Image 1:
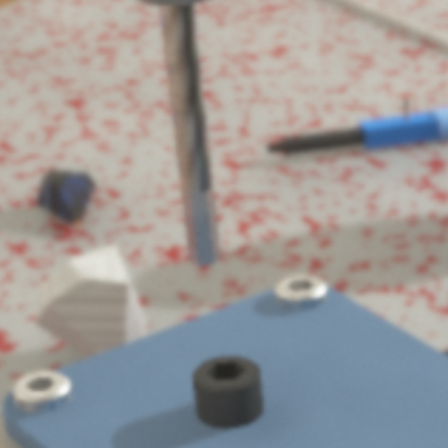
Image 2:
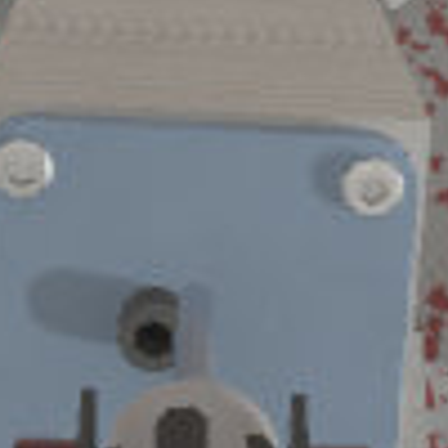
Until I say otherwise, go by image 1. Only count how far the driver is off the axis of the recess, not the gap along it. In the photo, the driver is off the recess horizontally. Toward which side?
The left side

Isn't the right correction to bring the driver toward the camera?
Yes
